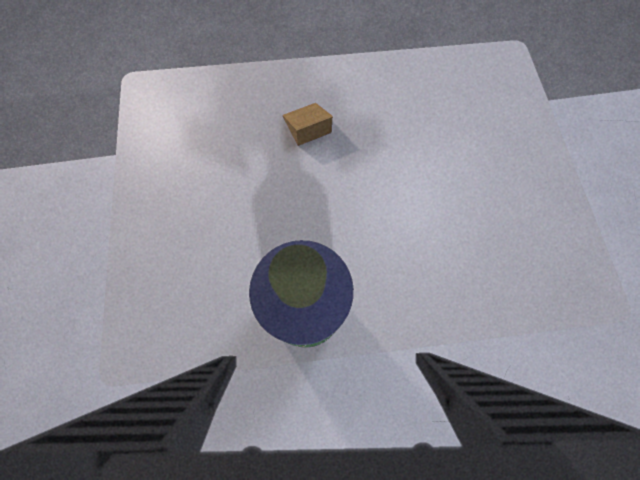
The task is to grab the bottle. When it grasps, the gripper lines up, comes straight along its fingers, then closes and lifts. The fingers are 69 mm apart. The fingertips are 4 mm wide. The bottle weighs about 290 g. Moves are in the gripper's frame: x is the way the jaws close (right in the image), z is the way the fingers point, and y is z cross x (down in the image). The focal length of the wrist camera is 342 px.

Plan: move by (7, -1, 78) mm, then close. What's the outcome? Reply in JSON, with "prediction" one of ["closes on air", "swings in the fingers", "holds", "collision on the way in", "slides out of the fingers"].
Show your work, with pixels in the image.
Open fingertips: (276, 299) and (389, 298)
Their height above the table: 111 mm
Way in: a finger hits the bottle at (271, 305).
Answer: {"prediction": "collision on the way in"}

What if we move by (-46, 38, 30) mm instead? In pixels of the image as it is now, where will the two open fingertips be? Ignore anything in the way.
(157, 408) and (300, 406)

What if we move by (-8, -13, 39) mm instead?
(236, 299) and (375, 297)

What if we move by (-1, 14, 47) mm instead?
(255, 343) and (386, 341)

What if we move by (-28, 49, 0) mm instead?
(171, 477) and (344, 474)
